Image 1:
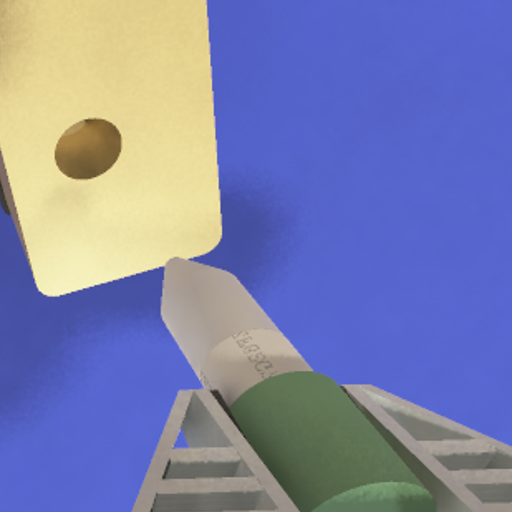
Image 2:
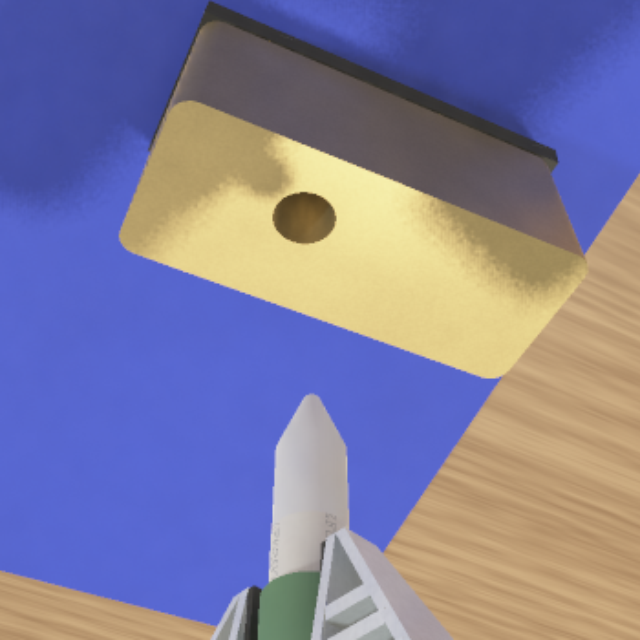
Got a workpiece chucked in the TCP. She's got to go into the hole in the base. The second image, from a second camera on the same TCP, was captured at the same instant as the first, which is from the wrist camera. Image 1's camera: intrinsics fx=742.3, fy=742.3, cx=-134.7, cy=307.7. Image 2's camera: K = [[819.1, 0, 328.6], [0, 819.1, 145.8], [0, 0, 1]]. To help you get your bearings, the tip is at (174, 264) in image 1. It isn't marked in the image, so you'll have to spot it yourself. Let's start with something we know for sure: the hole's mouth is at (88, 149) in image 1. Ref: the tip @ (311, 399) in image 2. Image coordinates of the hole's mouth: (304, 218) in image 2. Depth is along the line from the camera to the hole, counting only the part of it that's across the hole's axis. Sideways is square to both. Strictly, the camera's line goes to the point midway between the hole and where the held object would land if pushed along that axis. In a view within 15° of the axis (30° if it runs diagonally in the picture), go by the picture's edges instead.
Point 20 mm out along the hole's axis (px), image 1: (120, 203)
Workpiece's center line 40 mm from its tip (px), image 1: (336, 492)
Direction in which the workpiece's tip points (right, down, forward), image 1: [-0.03, -0.57, 0.82]
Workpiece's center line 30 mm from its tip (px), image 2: (310, 600)
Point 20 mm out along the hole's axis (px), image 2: (300, 286)
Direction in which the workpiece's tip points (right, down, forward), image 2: [-0.01, -0.55, 0.84]
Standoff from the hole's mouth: 43.2 mm
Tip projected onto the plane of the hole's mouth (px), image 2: (318, 227)
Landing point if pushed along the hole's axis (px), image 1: (90, 132)

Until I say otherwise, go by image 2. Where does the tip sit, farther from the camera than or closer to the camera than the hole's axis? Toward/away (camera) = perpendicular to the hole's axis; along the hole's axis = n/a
Farther

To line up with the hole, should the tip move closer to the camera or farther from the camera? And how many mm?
Closer, 2.1 mm

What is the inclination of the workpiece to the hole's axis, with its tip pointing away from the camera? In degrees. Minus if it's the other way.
-2

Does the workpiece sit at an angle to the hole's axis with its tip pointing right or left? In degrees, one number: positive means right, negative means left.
-1

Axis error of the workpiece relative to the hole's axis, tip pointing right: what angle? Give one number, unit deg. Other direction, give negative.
-1

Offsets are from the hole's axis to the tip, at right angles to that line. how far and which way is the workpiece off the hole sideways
2.8 mm right

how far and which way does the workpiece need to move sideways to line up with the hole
2.8 mm left
